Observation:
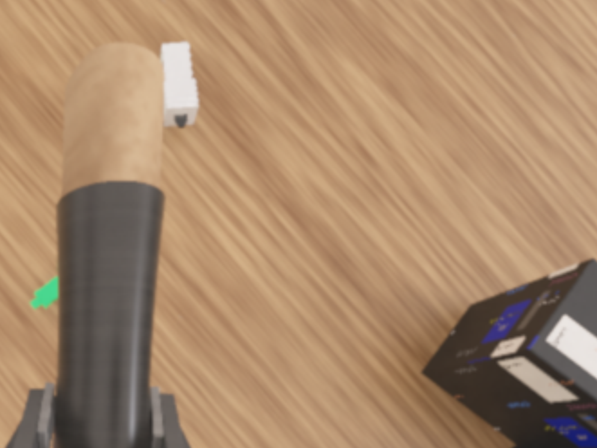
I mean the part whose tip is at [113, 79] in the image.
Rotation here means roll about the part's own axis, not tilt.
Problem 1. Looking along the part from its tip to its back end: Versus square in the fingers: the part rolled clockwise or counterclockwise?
Counterclockwise

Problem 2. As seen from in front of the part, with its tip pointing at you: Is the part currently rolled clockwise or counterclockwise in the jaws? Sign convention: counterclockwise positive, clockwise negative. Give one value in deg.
+27

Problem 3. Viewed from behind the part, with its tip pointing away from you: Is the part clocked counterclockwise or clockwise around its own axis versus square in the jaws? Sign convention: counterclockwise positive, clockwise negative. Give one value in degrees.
-27

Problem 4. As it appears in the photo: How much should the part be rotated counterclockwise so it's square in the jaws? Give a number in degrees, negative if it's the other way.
+27
